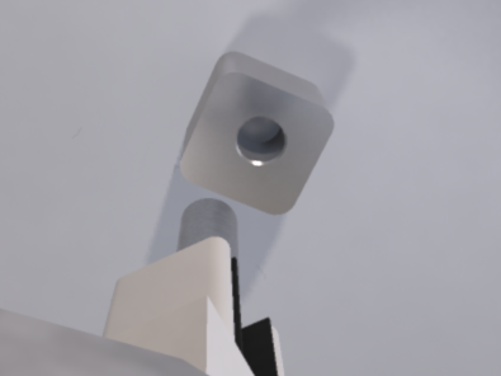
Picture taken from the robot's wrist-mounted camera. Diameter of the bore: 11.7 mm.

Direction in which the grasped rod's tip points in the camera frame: [0.02, -0.25, 0.97]
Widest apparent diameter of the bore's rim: 48 px
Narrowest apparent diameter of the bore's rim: 44 px
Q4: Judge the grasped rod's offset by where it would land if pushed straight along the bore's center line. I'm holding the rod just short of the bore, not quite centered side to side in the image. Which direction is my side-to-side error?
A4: Leftward.
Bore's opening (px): [261, 140]
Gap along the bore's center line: 27 mm
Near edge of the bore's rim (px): [260, 118]
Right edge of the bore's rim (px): [285, 140]
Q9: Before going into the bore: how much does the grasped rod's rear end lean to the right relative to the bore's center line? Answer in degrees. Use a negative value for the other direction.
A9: 0
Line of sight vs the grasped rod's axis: 32°
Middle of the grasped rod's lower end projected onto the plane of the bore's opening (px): [212, 159]
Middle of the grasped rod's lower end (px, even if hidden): [209, 219]
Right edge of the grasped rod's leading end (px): [230, 219]
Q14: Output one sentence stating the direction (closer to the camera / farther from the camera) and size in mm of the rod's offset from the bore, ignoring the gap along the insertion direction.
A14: The rod is 5 mm farther from the camera.
